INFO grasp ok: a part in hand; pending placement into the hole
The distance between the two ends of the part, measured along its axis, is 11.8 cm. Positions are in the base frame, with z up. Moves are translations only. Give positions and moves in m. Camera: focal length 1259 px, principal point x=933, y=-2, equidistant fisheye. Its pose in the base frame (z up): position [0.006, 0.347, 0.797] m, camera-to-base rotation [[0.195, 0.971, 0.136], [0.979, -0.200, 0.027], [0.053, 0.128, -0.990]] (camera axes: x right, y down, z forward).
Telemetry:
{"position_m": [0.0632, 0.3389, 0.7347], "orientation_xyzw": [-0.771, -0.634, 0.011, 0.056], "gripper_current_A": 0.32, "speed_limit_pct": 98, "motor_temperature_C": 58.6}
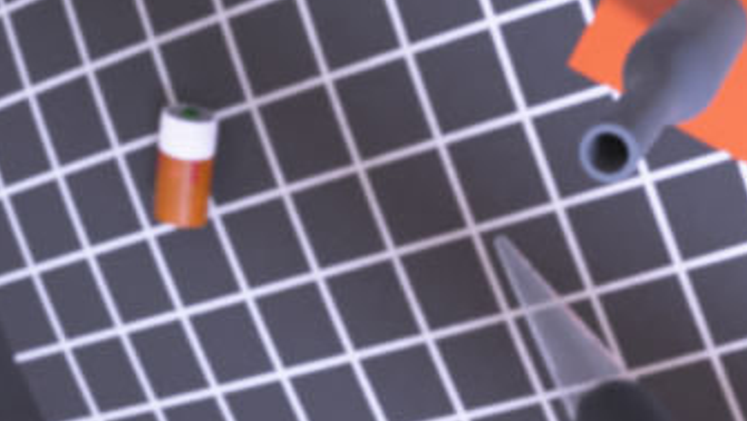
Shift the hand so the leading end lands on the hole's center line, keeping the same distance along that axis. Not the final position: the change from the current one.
[0.0066, -0.0019, 0.0000]
